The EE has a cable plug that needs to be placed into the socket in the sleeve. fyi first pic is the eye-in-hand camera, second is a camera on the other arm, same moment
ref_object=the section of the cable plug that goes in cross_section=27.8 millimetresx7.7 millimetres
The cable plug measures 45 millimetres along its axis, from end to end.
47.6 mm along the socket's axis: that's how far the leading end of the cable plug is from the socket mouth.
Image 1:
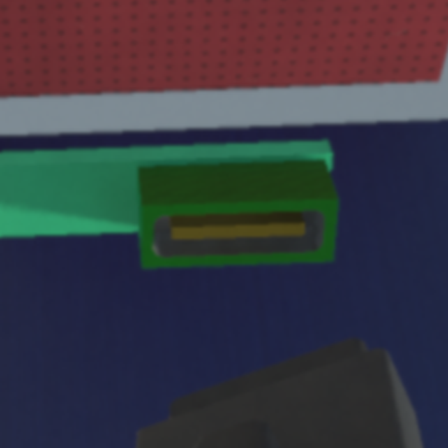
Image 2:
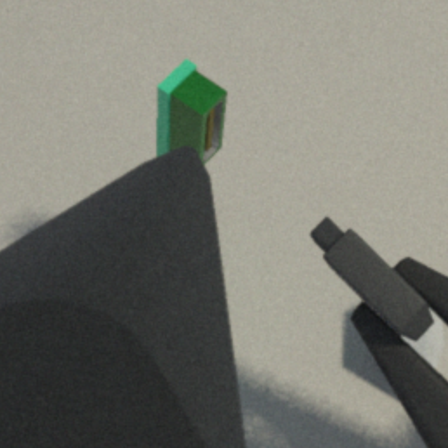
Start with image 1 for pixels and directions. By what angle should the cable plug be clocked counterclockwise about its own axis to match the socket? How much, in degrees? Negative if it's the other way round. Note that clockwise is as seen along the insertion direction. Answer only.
-25
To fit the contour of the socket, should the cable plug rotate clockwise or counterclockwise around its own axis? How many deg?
Clockwise, 25°
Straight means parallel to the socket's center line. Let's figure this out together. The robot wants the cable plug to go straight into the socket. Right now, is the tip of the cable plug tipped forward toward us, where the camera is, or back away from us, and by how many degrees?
Back away from us, 8 degrees.
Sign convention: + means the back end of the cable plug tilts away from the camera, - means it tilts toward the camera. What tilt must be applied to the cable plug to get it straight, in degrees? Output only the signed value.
+8
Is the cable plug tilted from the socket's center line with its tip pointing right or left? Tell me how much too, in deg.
Right, 5°
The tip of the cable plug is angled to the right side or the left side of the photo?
It is angled to the right side.
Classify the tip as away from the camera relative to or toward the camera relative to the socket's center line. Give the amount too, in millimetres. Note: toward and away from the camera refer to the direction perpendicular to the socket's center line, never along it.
Toward, 6 mm
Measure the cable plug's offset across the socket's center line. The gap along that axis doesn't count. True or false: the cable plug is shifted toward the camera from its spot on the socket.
True
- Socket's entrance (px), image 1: (238, 234)
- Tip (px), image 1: (272, 390)
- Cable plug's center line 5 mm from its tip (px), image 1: (273, 411)
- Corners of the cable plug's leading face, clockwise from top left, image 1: (165, 401), (360, 333), (381, 379), (188, 444)
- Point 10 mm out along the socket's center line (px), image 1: (245, 268)
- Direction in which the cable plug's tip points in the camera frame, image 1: [0.11, -0.46, 0.88]
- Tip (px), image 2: (320, 230)
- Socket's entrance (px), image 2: (212, 132)
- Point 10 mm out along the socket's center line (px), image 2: (237, 149)
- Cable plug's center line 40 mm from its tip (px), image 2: (413, 320)
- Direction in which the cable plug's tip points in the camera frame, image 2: [-0.68, -0.69, 0.22]
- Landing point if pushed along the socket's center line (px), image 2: (200, 146)
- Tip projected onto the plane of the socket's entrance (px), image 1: (233, 203)
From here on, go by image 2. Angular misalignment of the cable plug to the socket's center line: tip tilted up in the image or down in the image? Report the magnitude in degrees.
Up, 9°
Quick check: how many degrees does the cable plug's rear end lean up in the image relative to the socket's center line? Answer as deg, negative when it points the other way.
-9
